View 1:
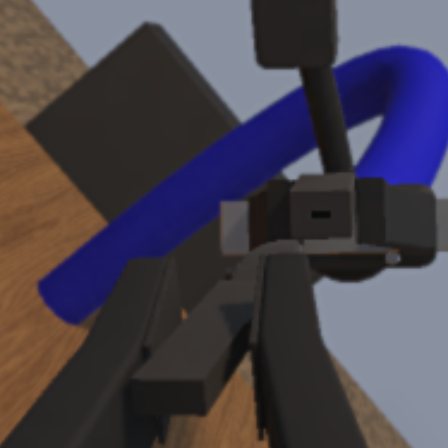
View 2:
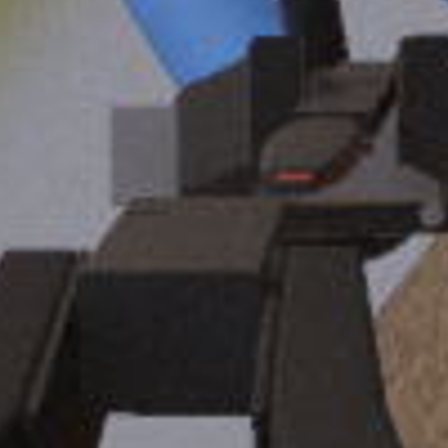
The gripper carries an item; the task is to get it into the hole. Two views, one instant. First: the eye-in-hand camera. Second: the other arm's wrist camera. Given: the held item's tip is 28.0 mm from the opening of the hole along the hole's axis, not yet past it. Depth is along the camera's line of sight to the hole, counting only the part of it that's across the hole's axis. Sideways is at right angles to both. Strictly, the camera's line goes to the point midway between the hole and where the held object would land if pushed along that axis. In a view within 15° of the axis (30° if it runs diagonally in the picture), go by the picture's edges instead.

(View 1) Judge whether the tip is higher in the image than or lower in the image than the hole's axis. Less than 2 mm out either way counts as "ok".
ok
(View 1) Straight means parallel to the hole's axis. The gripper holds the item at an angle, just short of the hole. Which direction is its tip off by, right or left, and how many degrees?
Right, 4.4 degrees
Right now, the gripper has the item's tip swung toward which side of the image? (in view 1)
Right
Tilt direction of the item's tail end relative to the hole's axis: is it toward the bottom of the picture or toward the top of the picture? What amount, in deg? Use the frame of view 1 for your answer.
0.9° down
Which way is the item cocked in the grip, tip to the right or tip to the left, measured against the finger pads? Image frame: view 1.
Right
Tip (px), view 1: (288,242)
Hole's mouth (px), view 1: (320,214)
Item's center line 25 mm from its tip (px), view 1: (261,277)
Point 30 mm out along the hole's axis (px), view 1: (309,244)
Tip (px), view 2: (285,188)
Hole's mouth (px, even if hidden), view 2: (210,259)
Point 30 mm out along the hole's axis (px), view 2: (245,184)
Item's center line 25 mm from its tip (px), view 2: (320,143)
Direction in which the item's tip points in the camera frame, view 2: [-0.09, 0.25, -0.96]
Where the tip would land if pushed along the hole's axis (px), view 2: (259,260)
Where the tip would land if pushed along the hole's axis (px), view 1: (301,215)
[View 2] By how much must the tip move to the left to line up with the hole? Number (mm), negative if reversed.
4
